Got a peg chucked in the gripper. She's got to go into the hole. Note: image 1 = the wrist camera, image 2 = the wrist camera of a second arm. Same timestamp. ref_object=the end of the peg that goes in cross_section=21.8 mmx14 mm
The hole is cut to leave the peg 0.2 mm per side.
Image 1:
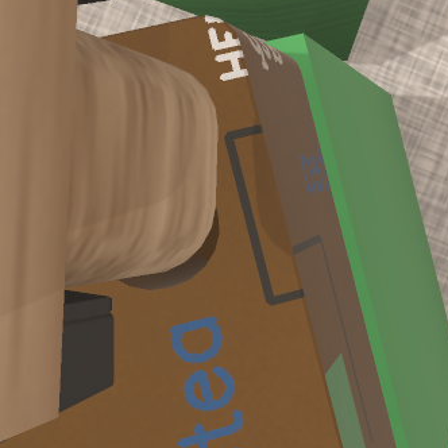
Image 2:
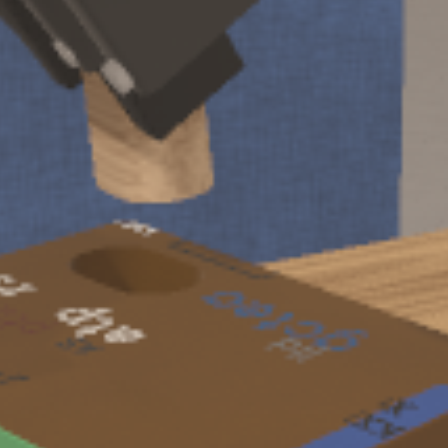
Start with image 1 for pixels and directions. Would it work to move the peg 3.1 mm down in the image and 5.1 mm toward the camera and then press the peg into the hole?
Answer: Not yet. That move goes the wrong way. Swing the peg's back end 4° down in the image and 5° toward the camera, pivoting on its tip. Roll it 14° counterclockwise, as seen from its back end. Shift the peg 3.1 mm down in the image and 5.1 mm away from the camera. Then slide it straight in.

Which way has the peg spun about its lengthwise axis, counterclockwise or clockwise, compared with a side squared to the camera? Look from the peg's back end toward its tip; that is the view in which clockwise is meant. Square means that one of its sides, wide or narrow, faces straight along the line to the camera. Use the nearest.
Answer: counterclockwise
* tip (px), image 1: (147, 167)
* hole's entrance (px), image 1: (146, 195)
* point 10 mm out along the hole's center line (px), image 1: (103, 200)
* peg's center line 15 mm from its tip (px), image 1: (51, 157)
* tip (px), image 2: (154, 182)
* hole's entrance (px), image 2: (135, 269)
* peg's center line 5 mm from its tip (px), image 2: (150, 150)
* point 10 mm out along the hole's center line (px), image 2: (134, 204)
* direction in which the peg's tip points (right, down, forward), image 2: [0.09, 0.97, 0.21]
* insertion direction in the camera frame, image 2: [-0.02, 0.98, 0.21]
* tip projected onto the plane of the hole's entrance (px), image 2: (155, 257)
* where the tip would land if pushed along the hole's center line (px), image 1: (190, 166)

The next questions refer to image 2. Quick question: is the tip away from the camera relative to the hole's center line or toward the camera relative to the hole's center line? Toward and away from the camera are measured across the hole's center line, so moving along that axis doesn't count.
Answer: away

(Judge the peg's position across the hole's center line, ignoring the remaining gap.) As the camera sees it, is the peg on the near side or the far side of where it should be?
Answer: the far side
